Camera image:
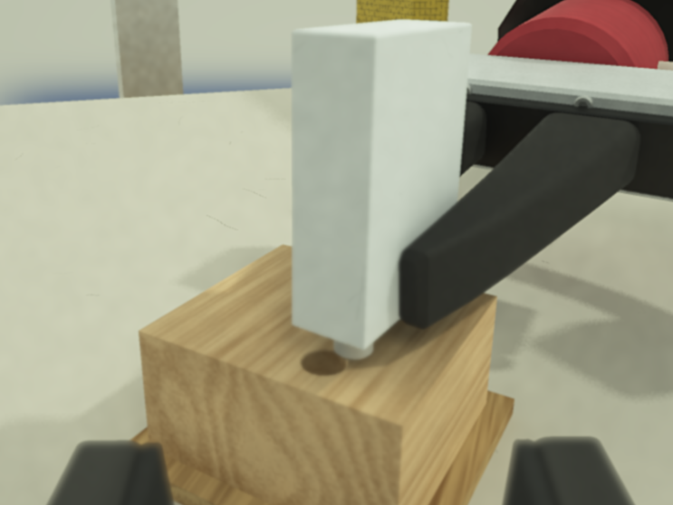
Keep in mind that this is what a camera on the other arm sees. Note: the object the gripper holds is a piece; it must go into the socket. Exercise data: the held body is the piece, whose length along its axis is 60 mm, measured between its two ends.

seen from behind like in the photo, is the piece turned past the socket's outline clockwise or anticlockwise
clockwise
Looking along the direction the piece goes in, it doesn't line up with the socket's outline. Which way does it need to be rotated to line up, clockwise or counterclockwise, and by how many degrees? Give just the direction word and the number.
counterclockwise 3
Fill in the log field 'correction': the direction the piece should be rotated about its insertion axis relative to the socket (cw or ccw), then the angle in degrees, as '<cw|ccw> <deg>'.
ccw 3
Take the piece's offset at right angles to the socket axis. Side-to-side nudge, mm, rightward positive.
-6 mm
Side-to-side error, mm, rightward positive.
6 mm
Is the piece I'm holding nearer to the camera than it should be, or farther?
It's farther than it should be.
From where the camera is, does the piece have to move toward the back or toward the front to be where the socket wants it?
front
